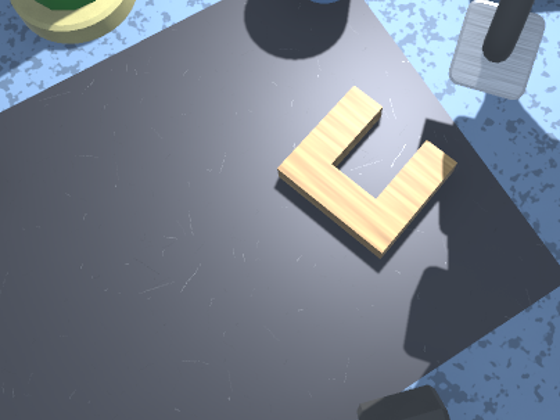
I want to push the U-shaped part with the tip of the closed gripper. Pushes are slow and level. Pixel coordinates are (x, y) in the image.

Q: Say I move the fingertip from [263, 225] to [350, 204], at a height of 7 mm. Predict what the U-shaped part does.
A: It slides, and turns counterclockwise by about 15° (seen from above).

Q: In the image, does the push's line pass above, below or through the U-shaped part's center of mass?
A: Below it

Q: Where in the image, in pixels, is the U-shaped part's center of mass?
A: [361, 175]

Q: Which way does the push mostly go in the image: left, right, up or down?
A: right
